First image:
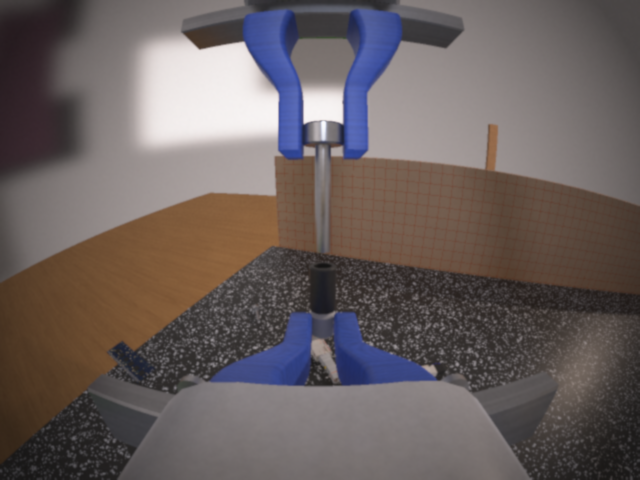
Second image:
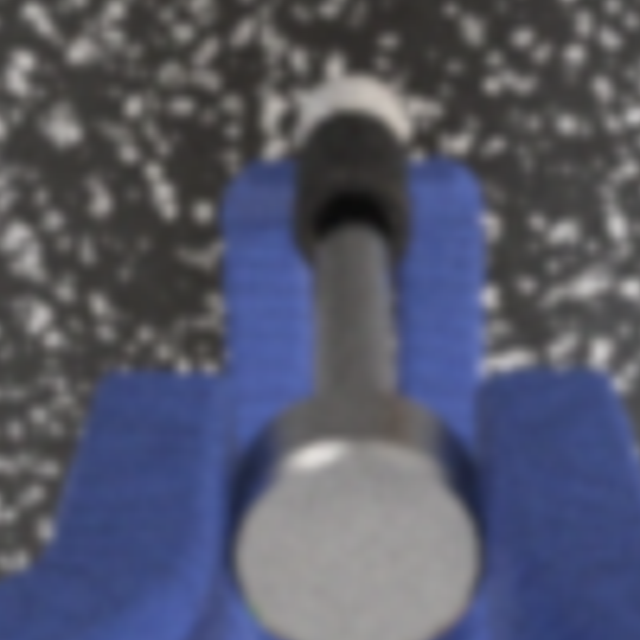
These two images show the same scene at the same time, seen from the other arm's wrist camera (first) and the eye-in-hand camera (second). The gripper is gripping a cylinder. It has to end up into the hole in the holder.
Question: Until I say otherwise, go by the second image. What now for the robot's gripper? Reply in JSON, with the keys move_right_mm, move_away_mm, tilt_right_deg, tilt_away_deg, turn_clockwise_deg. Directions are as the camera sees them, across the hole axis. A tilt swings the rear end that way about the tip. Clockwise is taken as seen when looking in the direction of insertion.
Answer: {"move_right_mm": 0.0, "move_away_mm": -0.2, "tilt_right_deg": 0, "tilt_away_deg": 0, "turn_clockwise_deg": 0}
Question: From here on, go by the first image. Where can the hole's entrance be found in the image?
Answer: x=322, y=265
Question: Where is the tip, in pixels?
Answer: x=322, y=250
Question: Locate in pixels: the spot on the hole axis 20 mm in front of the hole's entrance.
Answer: x=322, y=195
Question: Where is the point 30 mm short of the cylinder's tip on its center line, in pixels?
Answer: x=323, y=143
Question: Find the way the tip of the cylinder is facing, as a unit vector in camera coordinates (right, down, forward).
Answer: [0.00, 0.98, 0.21]
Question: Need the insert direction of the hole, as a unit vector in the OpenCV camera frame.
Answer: [0.00, 0.98, 0.22]
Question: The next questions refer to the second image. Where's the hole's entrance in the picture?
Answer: x=352, y=229
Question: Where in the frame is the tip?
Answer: x=352, y=259
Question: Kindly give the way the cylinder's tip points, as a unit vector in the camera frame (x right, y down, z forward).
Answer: [0.01, -0.19, 0.98]
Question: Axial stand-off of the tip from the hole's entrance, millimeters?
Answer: 4.5 mm
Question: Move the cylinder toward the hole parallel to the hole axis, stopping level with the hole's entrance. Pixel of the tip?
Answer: x=352, y=233
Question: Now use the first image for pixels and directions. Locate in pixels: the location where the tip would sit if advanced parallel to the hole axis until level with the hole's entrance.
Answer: x=322, y=265
